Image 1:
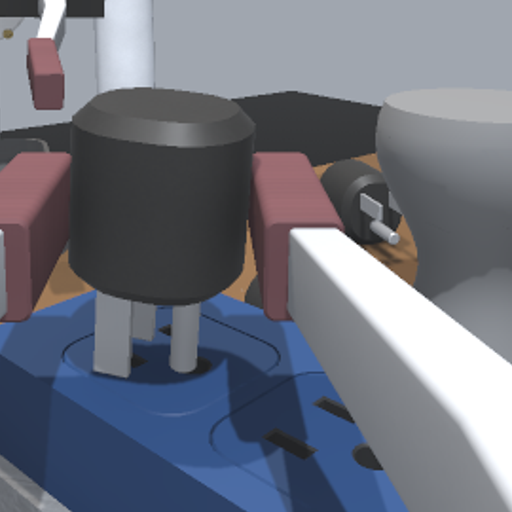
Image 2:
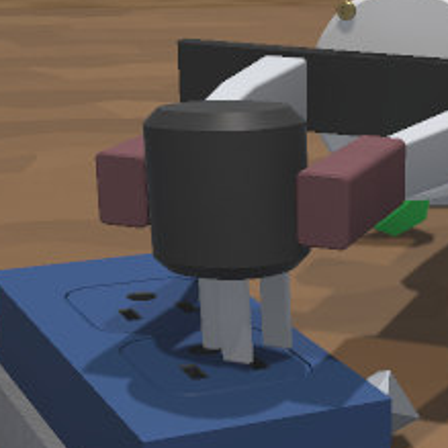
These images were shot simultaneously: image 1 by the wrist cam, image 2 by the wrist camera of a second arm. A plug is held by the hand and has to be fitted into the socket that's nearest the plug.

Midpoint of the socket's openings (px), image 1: (171, 354)
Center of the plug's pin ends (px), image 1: (151, 360)
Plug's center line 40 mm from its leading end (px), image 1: (163, 149)
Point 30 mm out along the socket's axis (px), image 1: (169, 198)
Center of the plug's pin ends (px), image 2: (237, 351)
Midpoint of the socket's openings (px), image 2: (214, 358)
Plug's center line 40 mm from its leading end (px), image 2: (226, 148)
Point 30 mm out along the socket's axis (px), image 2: (210, 210)
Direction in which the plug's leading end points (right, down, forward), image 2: [0.01, 0.94, 0.33]
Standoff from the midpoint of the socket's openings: 1 mm
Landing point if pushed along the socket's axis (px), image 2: (237, 354)
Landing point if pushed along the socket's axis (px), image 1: (151, 364)
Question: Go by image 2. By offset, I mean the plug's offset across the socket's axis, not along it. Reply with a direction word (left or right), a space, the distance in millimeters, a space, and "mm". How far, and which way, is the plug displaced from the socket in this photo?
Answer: right 5 mm
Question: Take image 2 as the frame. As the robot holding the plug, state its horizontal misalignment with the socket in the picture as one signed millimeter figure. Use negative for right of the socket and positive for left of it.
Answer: -5 mm
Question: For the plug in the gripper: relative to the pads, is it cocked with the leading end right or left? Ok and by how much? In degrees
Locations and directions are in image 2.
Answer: Right, 4°
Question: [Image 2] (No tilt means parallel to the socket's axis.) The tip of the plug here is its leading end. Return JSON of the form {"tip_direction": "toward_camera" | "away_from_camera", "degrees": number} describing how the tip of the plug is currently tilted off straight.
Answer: {"tip_direction": "toward_camera", "degrees": 5}
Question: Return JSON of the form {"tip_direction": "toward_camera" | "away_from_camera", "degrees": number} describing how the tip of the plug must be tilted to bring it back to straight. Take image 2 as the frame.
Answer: {"tip_direction": "away_from_camera", "degrees": 5}
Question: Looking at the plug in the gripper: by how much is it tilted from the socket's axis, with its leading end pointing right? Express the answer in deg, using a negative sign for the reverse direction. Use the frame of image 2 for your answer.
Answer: 2
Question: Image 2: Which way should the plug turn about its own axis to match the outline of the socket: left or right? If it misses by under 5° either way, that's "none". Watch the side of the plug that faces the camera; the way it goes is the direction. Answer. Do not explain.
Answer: Left
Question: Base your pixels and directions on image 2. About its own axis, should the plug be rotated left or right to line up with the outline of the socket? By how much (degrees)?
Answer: Left, 29°
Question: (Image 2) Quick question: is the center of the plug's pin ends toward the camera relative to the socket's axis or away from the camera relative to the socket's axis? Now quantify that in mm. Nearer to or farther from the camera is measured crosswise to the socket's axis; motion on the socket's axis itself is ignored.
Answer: Away, 2 mm
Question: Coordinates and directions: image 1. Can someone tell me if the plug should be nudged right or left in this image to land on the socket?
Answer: It should be nudged right.
